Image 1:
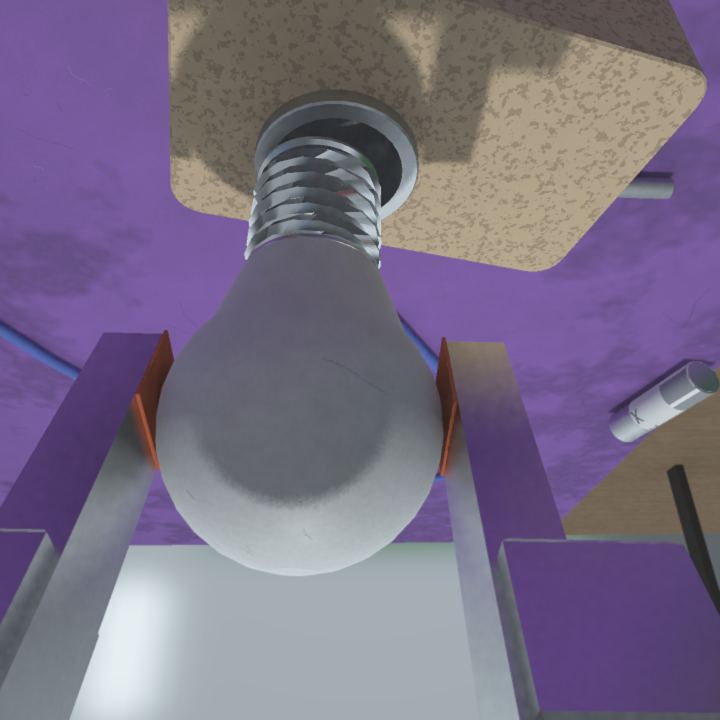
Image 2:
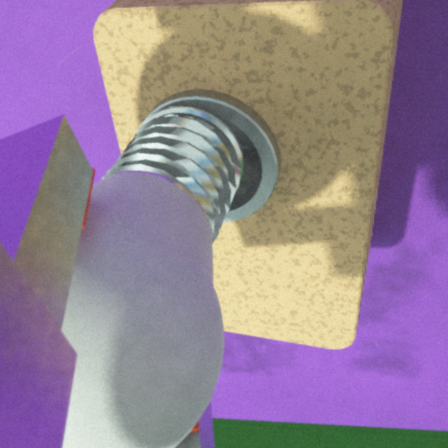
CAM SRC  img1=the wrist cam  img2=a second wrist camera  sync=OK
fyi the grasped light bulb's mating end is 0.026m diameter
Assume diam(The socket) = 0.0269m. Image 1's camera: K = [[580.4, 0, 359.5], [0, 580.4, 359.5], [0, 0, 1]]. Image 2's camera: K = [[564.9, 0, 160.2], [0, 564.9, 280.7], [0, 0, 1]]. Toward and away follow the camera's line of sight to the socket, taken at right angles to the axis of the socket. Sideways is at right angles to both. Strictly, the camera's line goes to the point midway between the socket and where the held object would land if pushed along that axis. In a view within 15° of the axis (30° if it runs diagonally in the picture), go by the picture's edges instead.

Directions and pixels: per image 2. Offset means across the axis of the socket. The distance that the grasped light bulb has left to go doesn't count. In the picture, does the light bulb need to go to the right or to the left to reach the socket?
It needs to go to the right.
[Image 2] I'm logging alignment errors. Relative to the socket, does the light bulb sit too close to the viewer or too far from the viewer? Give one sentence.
It sits too close to the viewer.
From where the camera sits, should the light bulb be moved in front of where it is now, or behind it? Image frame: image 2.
behind
